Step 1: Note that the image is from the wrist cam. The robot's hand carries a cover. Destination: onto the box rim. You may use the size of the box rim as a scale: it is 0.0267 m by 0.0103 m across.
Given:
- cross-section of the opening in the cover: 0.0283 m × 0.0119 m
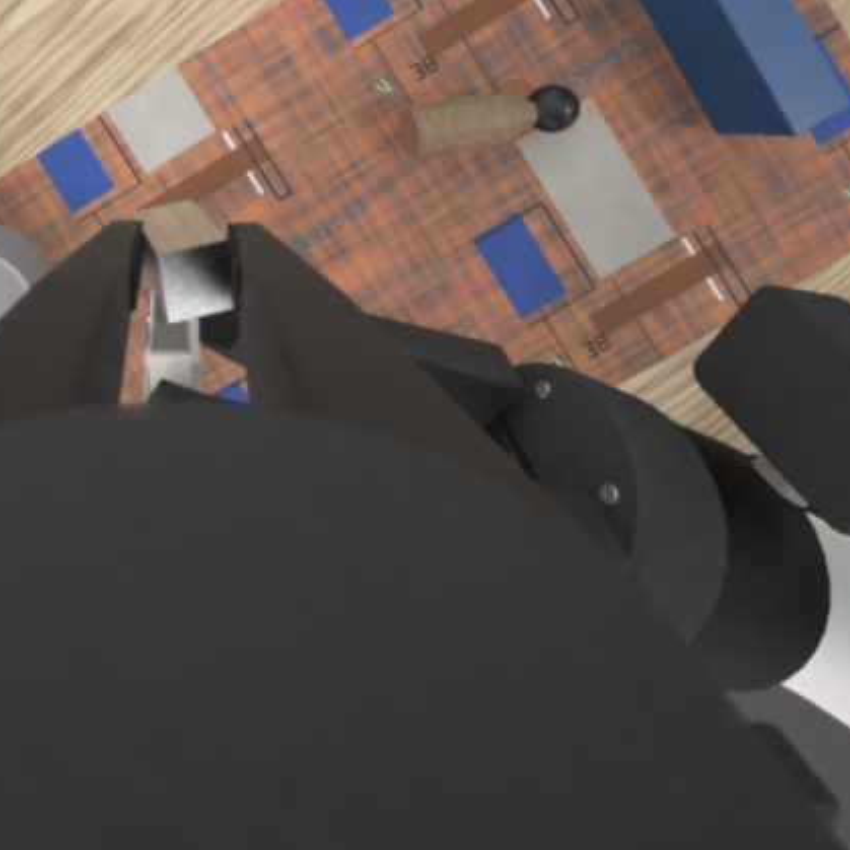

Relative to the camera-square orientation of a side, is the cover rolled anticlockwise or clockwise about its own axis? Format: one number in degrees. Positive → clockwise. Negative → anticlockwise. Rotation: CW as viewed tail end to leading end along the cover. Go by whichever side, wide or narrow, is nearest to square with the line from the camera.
-10
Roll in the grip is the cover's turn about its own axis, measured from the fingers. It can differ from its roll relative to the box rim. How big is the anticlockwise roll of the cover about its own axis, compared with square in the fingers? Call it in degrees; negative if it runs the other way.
14
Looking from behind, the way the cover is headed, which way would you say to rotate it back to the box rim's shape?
Clockwise.
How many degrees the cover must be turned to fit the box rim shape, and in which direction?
14° clockwise
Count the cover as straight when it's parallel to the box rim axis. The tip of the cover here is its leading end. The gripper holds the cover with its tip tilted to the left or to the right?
The tip is tilted to the right.
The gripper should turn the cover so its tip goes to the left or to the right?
So the tip goes to the left.
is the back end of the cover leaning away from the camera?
yes
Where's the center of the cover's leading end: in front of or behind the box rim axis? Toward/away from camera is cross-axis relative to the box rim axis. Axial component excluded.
In front
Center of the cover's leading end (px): (186, 287)
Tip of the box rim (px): (169, 317)
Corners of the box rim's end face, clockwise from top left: (151, 284), (188, 283), (191, 355), (147, 356)
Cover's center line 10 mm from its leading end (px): (180, 249)
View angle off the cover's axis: 65°
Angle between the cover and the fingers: 89°
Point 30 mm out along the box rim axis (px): (162, 218)
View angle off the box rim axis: 48°
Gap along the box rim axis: 12 mm
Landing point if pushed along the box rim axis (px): (188, 323)
